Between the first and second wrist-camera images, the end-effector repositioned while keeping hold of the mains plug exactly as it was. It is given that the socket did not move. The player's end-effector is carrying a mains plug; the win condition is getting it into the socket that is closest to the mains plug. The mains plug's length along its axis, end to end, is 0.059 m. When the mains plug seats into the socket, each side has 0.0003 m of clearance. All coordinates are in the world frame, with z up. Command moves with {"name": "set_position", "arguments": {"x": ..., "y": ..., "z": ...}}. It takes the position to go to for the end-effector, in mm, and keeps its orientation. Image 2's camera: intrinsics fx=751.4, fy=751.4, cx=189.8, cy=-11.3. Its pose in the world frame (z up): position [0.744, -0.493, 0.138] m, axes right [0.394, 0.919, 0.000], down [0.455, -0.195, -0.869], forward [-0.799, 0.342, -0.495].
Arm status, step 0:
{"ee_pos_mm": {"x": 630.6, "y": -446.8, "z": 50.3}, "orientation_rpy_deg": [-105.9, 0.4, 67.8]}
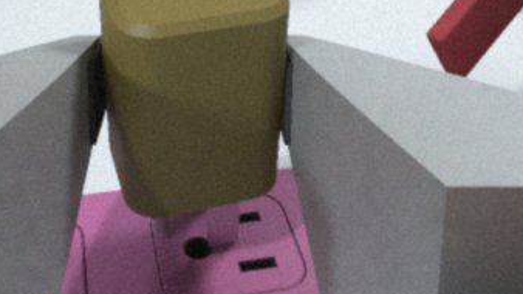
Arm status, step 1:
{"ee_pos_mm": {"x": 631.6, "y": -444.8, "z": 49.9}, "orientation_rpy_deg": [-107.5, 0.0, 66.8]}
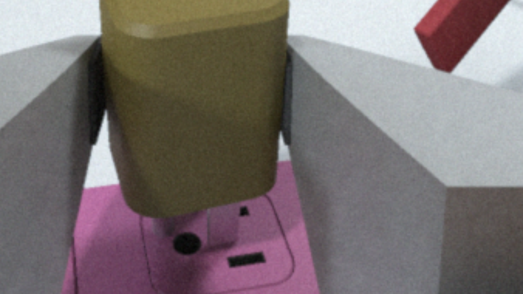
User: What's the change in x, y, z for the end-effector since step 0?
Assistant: {"x": 1.0, "y": 2.0, "z": -0.4}
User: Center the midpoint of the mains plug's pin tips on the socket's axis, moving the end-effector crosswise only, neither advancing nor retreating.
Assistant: {"name": "set_position", "arguments": {"x": 637.2, "y": -441.7, "z": 49.9}}
